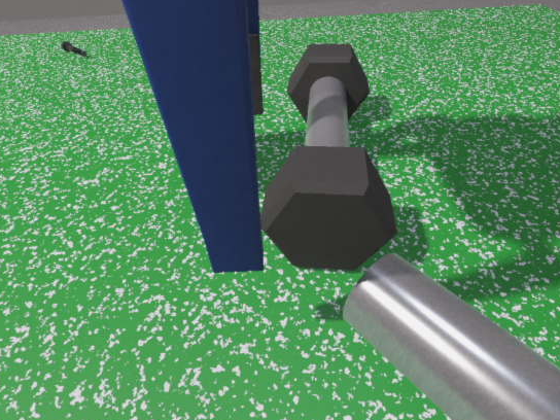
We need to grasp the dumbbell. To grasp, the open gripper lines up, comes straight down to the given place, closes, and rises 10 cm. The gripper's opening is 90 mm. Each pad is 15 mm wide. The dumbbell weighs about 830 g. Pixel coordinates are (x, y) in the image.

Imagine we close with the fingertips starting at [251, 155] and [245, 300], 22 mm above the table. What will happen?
A finger catches its edge, and pushes it aside.
